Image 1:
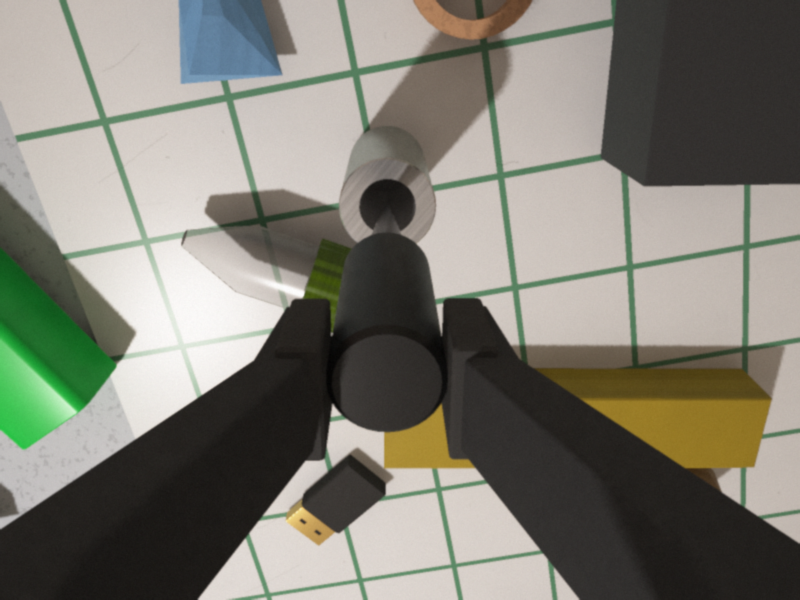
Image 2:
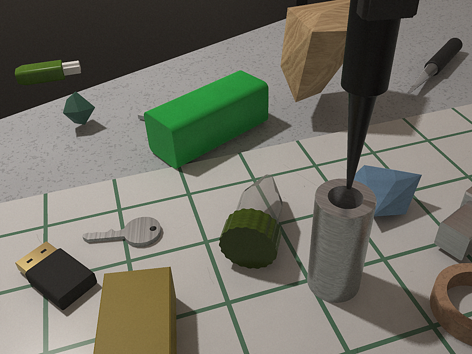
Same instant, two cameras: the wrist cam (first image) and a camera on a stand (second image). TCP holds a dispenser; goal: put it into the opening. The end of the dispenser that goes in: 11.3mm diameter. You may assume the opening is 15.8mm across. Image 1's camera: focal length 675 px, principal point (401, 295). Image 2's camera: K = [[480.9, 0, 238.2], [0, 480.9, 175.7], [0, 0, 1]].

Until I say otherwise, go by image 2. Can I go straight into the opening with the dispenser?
Yes. It's lined up and straight, so push it straight in.
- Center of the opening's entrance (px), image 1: (387, 207)
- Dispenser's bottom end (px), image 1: (386, 208)
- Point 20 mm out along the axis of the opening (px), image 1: (387, 227)
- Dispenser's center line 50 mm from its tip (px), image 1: (386, 273)
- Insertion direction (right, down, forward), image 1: [-0.02, -0.38, 0.92]
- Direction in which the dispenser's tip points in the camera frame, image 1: [-0.02, -0.38, 0.92]
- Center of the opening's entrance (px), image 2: (345, 197)
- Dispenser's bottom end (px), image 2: (348, 187)
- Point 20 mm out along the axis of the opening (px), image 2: (350, 161)
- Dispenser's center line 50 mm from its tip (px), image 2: (364, 86)
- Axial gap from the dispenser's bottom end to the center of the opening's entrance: 5.1 mm
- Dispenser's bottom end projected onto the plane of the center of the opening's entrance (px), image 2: (347, 196)
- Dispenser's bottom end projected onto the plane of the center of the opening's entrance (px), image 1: (386, 203)
